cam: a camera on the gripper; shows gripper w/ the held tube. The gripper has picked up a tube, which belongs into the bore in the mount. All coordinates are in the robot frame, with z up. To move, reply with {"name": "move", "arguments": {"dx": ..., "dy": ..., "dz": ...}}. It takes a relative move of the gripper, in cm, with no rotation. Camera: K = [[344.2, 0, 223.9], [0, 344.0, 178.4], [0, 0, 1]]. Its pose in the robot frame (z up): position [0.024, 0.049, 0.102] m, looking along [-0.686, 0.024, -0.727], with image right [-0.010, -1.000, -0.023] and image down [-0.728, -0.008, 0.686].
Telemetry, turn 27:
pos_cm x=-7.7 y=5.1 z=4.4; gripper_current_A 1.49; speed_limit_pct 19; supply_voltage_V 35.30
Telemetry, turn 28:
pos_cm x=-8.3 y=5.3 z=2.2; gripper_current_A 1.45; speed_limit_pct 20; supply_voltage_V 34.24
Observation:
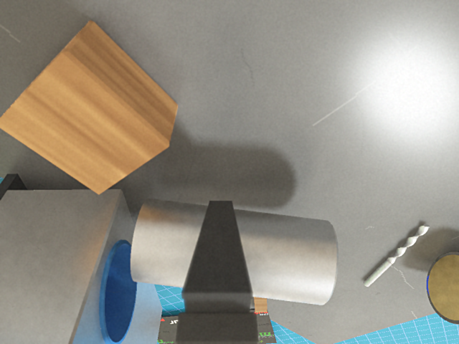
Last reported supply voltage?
34.24 V
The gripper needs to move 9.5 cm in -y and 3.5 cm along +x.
{"name": "move", "arguments": {"dx": 3.5, "dy": -9.5, "dz": 0.0}}
